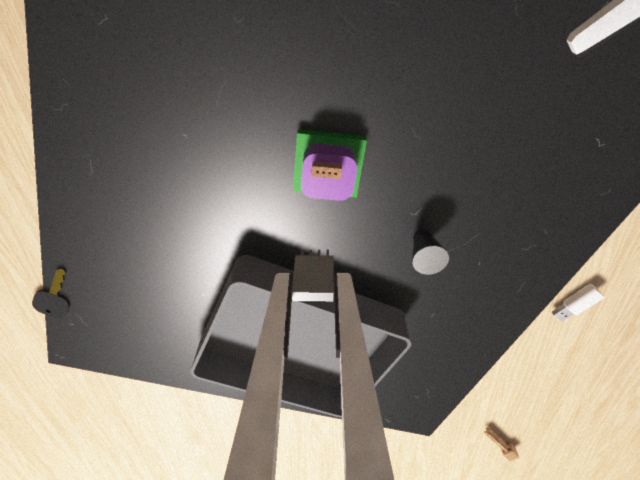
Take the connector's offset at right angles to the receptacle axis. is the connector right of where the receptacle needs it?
no
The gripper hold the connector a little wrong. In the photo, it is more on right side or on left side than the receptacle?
Left side
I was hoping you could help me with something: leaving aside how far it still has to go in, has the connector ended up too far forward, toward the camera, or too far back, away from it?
forward
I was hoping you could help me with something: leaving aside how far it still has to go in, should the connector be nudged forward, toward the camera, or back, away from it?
back
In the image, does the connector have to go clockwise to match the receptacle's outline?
Yes.
